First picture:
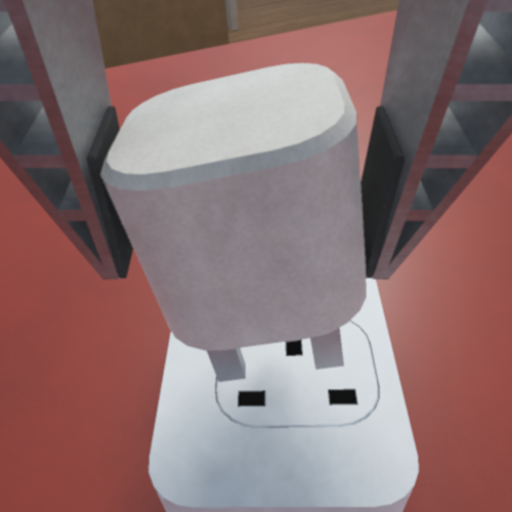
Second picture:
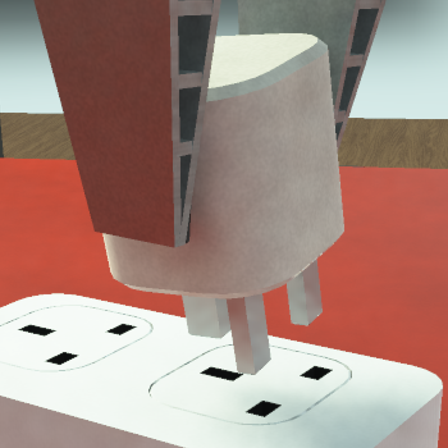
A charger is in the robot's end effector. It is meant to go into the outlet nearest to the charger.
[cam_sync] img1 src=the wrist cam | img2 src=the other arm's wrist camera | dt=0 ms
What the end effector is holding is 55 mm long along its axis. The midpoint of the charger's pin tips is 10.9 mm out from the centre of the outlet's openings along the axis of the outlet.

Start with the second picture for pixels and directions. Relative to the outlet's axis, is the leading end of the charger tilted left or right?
Right
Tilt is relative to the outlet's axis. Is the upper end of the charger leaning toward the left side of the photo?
Yes
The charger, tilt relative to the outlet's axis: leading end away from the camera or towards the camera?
Away
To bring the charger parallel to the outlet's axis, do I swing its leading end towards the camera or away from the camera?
Towards
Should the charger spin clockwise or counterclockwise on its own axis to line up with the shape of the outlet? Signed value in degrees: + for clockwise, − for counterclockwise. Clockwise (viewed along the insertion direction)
1.2
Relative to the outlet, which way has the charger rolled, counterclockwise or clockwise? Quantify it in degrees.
Counterclockwise, 1.2 deg
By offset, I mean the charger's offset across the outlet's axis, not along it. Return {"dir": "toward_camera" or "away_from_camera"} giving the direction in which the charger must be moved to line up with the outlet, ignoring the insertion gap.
{"dir": "away_from_camera"}
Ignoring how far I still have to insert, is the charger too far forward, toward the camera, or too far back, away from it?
It's too far forward.
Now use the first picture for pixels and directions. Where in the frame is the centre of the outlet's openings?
[295, 366]
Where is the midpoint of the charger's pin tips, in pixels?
[278, 338]
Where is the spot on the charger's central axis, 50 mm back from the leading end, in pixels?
[231, 140]
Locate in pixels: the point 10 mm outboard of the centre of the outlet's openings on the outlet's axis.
[295, 341]
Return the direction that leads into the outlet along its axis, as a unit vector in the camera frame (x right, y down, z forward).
[0.07, 0.69, 0.72]
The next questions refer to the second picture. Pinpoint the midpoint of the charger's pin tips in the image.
[241, 337]
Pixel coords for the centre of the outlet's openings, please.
[251, 380]
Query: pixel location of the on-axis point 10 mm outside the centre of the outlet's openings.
[251, 336]
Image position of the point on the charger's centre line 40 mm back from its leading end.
[212, 144]
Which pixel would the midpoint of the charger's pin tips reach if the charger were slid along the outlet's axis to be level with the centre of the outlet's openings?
[241, 387]
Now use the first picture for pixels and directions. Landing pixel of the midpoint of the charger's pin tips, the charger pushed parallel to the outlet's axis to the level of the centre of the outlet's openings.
[279, 365]
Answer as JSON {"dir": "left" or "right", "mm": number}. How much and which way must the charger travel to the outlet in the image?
{"dir": "right", "mm": 4.0}
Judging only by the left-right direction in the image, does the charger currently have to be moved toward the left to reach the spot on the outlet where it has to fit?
No
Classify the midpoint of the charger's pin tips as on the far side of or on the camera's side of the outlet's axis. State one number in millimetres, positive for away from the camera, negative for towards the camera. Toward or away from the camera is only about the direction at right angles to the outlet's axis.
0.0
